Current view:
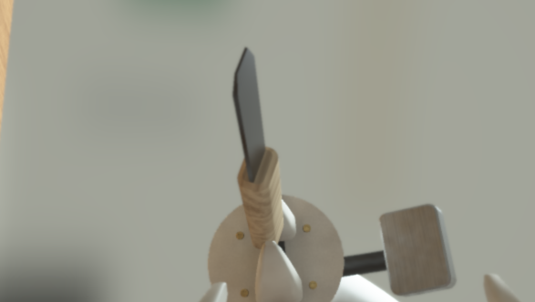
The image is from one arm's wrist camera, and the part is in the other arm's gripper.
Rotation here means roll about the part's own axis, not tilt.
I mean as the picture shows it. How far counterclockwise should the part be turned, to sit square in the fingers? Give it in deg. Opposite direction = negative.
23.4
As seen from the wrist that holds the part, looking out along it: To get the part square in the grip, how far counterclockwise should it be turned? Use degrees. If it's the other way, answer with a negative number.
-23.4
